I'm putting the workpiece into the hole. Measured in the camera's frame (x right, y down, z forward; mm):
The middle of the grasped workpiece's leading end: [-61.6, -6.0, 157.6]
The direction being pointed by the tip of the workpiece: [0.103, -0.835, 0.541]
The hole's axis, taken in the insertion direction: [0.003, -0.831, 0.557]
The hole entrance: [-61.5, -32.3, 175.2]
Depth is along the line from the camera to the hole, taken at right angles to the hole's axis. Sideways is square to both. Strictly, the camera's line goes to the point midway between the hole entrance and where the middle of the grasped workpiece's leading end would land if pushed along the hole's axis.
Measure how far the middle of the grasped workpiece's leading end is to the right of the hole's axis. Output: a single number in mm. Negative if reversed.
0
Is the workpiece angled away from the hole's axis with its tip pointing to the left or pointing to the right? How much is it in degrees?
right, 5°
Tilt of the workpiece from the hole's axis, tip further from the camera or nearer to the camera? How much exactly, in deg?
nearer, 3°
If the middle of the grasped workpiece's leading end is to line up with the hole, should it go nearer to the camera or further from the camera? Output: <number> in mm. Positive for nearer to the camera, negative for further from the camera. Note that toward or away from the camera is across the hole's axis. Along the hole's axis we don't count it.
0
